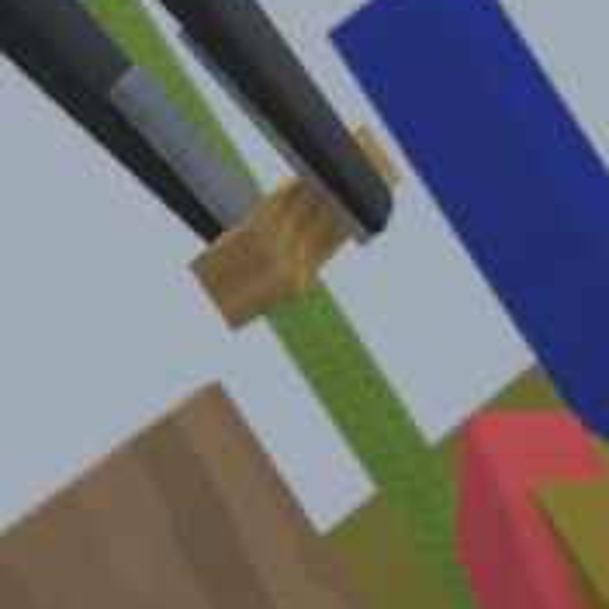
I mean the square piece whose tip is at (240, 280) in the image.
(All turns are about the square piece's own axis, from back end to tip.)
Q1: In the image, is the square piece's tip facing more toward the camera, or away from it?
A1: toward
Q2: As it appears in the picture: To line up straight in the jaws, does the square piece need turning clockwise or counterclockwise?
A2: counterclockwise
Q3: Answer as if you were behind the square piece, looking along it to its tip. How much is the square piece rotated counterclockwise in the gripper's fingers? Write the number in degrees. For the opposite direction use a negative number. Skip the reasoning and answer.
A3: 5
